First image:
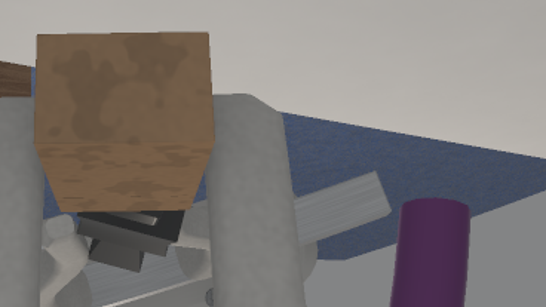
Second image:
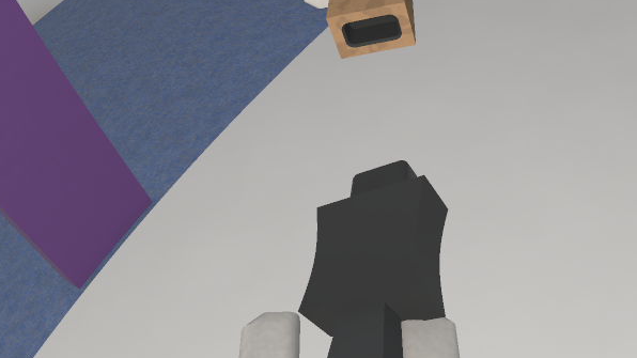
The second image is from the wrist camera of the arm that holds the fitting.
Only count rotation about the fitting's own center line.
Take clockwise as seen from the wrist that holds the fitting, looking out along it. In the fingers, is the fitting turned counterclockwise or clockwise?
counterclockwise
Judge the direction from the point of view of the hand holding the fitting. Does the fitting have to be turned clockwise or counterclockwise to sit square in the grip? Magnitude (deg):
clockwise, 31°
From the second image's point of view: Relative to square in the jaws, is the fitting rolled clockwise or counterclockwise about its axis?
counterclockwise
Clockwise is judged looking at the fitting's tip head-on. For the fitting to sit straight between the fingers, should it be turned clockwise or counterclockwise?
counterclockwise
